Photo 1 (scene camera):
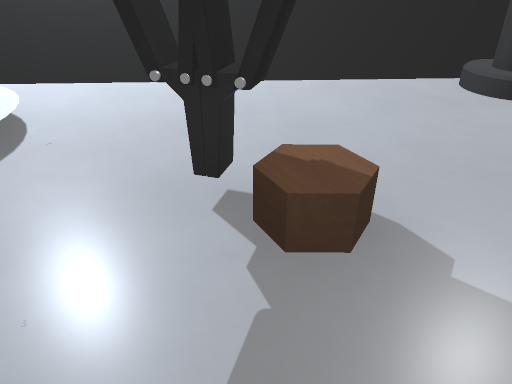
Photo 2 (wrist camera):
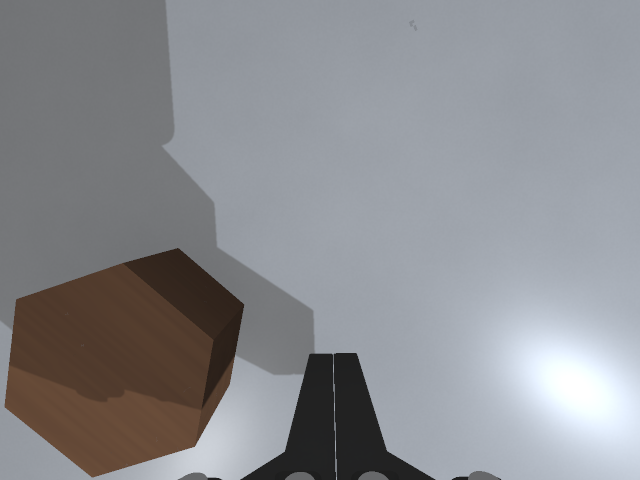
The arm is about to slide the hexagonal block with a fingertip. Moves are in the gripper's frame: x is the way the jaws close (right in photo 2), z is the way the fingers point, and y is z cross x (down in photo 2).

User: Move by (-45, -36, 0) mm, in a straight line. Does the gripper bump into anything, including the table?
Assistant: Yes.
